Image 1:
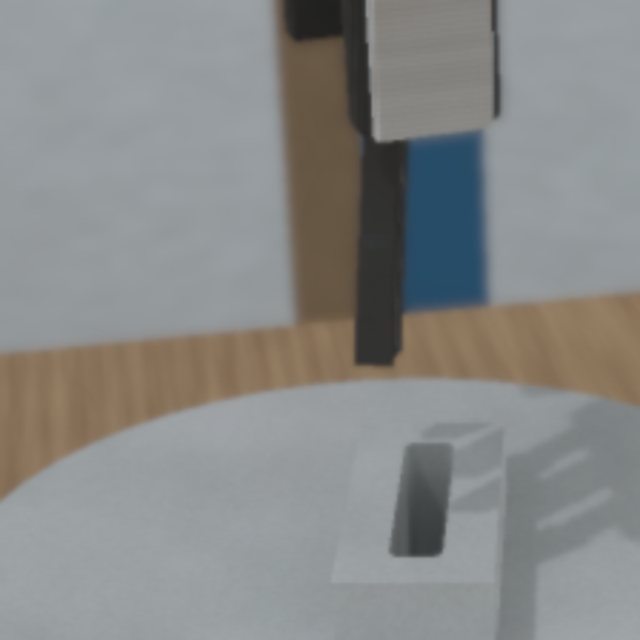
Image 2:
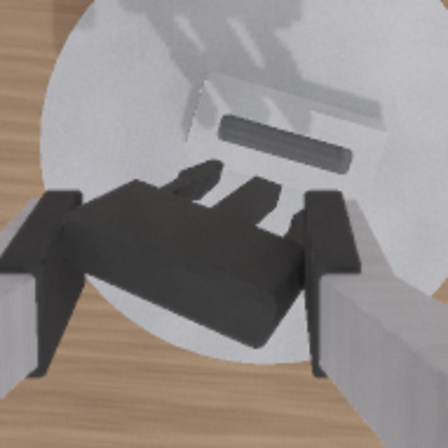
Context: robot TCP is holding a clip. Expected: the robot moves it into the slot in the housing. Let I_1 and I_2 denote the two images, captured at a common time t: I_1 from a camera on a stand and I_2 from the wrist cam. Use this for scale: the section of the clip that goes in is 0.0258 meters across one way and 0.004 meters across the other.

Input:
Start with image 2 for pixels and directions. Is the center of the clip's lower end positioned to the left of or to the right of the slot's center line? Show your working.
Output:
Leading end at (267, 190), slot at (285, 144)
Gap along the axis ≈ 15.0 mm
Pushed straight in, it lands at (266, 160)
Its miss has a component of 19.7 px to the left
Scale that way ≈ 5.04 px/mm
Offset = 19.7 / 5.04 = 3.9 mm
=> left
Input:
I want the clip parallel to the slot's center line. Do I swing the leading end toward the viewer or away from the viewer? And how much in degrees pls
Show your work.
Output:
Leading end at (267, 190)
30 mm back along its center line: (206, 239)
If it were straight, that would be at (269, 275)
The difference has a component of 33.4 px toward the viewer
At about 6.77 px/mm, that's 33.4 / 6.77 = 4.9 mm
Its back end leans asin(4.9 / 30) = 9° that way, so its leading end points away from the viewer
=> toward, 9 deg
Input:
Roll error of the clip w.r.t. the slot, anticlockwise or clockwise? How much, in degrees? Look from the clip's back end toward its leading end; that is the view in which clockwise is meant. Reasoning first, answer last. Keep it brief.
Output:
Across its leading end, its midline runs from (209, 168) to (328, 213)
Matched to the slot, that would run from (209, 166) to (327, 215)
So it's rolled about 2° anticlockwise
=> anticlockwise, 2 deg
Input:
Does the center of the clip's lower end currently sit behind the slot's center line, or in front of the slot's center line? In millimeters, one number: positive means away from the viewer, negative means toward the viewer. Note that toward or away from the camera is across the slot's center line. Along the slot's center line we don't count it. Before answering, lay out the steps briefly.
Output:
Image 2: leading end at (267, 190), slot at (285, 144)
Image 1: leading end at (378, 358), slot at (423, 497)
Let g be the gap along the axis, d the offset away from image 2's camera, and s the offset to the right in image 2
s ≈ -3.9 mm
In image 2 it looks 7.6 mm out along the axis: 0.33 g + 0.94 d + 0.04 s = 7.6
In image 1 it looks 14.7 mm out along the axis: 0.9 g - 0.12 d - 0.43 s = 14.7
Solving: g = 14.9 mm, d = 3.0 mm
=> 3.0
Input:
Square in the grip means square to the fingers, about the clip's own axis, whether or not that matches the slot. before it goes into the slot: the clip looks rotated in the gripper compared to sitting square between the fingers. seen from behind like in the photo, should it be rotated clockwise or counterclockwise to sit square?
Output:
counterclockwise
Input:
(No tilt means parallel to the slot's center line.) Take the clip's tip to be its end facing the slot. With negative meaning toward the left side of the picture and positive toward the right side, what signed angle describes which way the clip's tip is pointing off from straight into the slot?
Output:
+17°
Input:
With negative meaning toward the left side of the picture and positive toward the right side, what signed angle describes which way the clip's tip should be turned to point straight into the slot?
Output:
-17°
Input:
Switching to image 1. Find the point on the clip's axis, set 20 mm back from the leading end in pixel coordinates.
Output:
(385, 167)
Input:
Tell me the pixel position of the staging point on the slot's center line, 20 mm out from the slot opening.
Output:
(414, 322)
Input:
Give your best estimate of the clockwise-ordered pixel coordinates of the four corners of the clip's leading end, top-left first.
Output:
(365, 350), (402, 351), (393, 367), (353, 365)
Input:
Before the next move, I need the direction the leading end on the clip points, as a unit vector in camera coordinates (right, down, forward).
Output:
[-0.03, 1.00, 0.06]
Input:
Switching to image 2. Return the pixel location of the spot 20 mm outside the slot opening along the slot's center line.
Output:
(289, 183)
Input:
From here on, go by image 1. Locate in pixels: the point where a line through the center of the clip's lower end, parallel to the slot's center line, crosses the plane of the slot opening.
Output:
(385, 486)
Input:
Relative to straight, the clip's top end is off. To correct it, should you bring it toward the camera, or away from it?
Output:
toward
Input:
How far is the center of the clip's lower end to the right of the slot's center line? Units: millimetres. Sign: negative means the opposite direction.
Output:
-3.9
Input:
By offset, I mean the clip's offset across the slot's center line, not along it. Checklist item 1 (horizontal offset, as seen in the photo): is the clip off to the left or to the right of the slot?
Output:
Left
